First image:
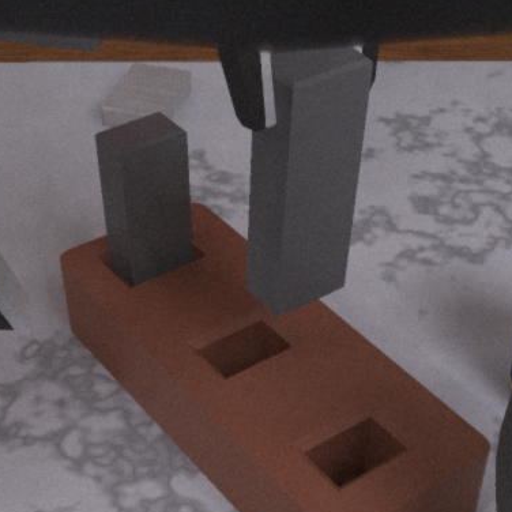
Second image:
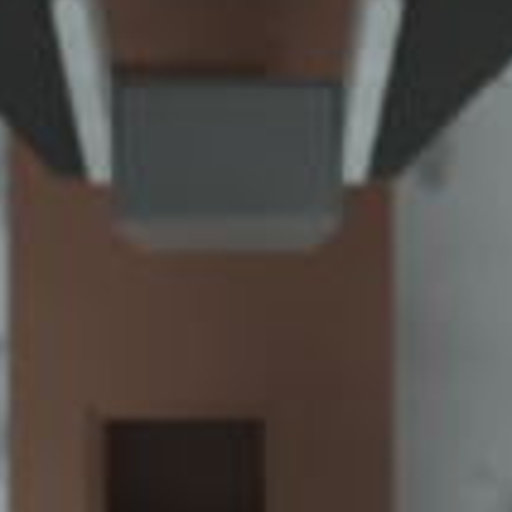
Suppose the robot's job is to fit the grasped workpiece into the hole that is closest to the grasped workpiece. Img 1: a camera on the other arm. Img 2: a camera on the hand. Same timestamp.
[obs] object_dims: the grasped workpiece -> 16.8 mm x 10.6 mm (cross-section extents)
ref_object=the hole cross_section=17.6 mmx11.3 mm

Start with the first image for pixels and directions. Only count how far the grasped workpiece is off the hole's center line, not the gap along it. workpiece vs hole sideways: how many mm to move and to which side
10.4 mm, left
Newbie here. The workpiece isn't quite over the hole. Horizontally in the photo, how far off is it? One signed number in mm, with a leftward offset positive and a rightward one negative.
-10.4 mm
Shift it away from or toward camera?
Away
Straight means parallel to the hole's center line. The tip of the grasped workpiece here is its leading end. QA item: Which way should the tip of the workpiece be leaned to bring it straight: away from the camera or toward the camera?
The tip should be leaned 3° toward the camera.
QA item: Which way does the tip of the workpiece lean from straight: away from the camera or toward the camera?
The tip leans 3° away from the camera.
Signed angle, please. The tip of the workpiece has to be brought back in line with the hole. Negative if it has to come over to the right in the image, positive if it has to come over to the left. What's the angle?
-2°
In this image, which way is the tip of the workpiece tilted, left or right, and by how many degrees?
Left, 2 degrees
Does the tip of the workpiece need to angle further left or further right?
Further right
